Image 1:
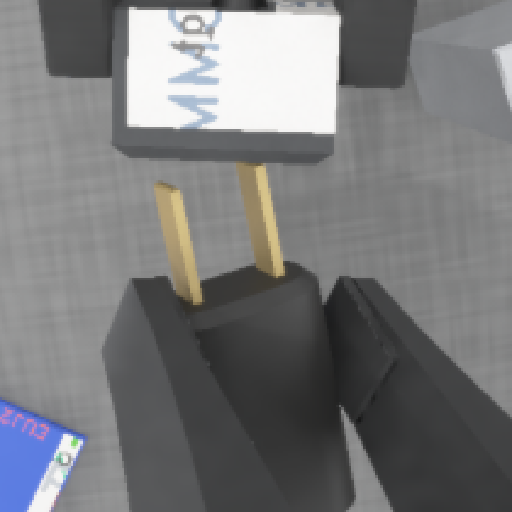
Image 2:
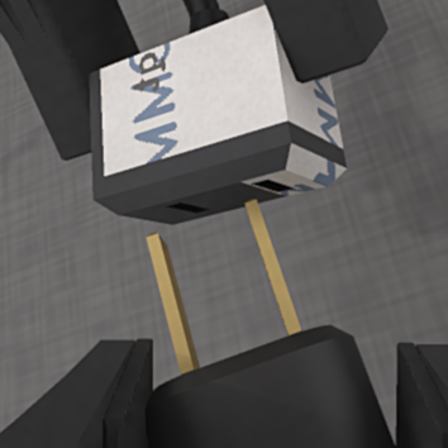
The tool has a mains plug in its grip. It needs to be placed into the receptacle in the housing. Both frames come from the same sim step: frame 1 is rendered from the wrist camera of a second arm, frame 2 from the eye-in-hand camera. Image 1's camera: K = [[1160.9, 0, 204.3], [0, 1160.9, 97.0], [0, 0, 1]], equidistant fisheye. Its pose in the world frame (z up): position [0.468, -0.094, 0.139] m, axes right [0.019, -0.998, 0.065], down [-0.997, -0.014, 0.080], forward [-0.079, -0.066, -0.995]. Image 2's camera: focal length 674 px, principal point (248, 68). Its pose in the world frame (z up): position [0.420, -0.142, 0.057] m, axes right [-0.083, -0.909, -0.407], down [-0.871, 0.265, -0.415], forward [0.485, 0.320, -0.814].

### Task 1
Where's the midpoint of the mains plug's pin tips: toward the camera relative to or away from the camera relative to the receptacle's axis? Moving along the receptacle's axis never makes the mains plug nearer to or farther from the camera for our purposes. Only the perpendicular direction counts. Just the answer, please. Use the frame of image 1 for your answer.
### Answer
toward
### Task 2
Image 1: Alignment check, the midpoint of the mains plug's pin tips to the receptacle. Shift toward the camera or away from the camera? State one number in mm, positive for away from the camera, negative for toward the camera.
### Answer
1
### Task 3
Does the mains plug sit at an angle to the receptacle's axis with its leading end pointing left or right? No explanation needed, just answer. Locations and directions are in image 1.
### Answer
left
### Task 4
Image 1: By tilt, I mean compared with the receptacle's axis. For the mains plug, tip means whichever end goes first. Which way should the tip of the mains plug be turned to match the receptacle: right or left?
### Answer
Right
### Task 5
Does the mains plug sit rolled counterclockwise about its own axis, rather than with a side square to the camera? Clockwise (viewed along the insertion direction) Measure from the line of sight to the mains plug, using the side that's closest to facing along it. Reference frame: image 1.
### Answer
no
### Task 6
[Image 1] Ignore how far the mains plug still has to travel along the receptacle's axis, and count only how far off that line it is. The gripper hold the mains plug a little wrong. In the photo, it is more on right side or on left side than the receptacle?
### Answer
Left side
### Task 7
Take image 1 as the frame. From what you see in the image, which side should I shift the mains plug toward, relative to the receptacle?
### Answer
The right
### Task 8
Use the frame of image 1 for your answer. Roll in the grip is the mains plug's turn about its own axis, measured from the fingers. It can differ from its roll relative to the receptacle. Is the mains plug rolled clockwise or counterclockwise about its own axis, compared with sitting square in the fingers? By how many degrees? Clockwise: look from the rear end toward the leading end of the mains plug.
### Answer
counterclockwise, 4°
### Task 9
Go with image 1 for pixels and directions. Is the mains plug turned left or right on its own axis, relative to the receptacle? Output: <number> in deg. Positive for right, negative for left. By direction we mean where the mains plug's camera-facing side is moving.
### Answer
27
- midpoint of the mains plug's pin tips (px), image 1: (208, 172)
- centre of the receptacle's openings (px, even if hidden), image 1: (234, 153)
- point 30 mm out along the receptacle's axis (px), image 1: (227, 355)
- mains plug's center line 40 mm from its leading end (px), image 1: (259, 430)
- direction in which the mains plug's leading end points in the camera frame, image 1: [-0.19, -0.97, -0.17]
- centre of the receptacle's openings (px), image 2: (229, 197)
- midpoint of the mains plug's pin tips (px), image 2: (204, 222)
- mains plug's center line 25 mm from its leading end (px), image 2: (268, 435)
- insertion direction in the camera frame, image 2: [-0.12, -0.91, 0.40]
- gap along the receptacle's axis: 3 mm
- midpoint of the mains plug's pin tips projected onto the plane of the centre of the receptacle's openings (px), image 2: (202, 202)
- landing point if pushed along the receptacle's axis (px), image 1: (208, 153)
